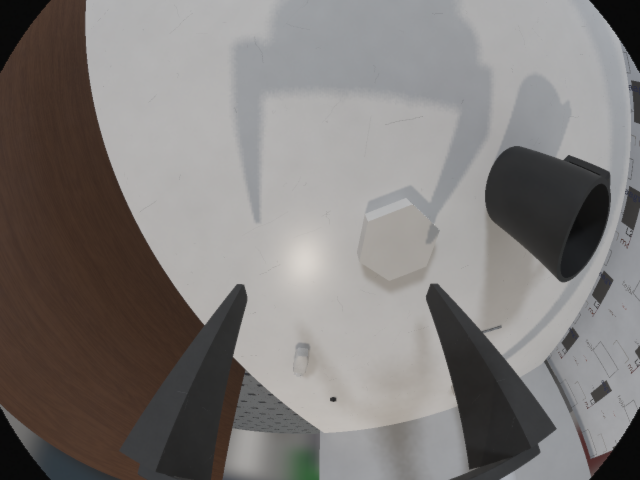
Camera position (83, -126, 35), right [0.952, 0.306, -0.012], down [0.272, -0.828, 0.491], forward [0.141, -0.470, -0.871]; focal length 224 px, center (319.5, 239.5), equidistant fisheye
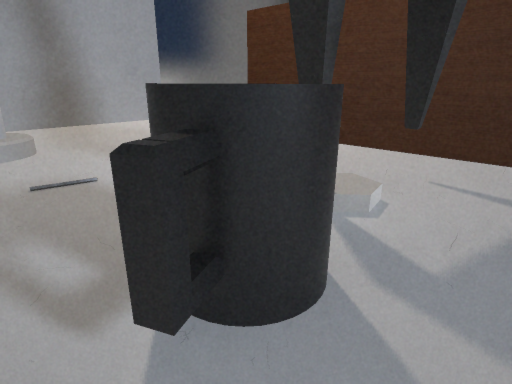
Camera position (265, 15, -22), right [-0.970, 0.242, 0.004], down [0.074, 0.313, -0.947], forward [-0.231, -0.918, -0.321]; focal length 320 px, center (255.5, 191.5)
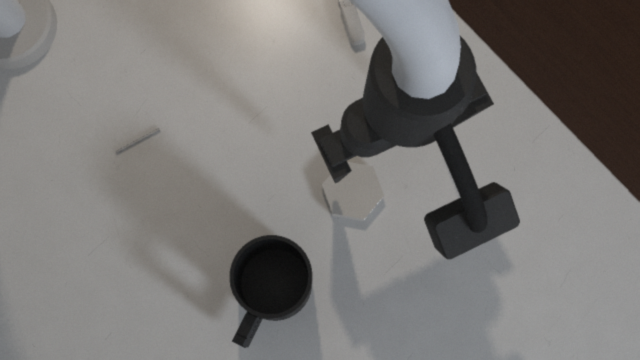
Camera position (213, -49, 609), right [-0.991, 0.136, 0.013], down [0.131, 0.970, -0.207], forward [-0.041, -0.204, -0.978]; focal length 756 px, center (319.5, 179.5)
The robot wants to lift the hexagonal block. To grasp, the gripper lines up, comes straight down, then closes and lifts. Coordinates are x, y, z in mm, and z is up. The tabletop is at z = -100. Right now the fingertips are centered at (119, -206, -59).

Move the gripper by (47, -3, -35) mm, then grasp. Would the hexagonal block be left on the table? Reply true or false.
true

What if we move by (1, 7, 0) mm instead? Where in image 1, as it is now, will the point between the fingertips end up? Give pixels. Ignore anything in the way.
(345, 285)
